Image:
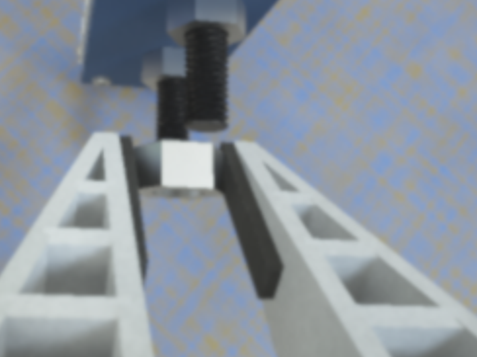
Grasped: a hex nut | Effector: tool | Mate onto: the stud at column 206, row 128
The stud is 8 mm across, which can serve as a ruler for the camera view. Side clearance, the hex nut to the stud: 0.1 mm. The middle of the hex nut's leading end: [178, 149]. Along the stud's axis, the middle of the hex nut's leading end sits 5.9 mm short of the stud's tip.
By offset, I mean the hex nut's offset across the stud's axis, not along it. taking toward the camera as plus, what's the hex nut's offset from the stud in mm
+10.2 mm
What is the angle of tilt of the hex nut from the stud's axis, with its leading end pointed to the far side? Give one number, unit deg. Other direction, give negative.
+2
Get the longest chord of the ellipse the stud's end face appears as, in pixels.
44 px
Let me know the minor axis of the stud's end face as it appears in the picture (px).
10 px
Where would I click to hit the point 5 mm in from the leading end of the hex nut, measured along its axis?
[178, 181]
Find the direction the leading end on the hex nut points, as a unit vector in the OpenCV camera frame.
[0.03, -0.96, 0.29]
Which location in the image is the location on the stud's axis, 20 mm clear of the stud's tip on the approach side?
[205, 245]
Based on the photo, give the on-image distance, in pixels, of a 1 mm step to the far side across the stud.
1.3
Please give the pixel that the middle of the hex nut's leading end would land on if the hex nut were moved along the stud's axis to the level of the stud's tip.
[178, 113]
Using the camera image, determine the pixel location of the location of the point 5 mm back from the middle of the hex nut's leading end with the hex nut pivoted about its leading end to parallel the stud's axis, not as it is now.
[177, 181]
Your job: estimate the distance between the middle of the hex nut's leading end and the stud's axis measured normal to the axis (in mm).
11.2 mm
